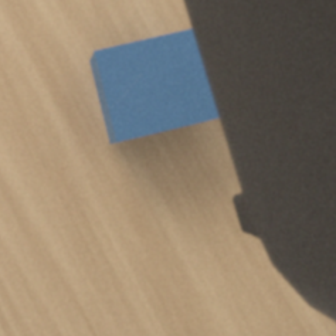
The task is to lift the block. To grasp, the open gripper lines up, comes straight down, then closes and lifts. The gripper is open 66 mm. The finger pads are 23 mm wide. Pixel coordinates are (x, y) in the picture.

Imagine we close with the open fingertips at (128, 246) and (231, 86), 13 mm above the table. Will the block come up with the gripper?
No.
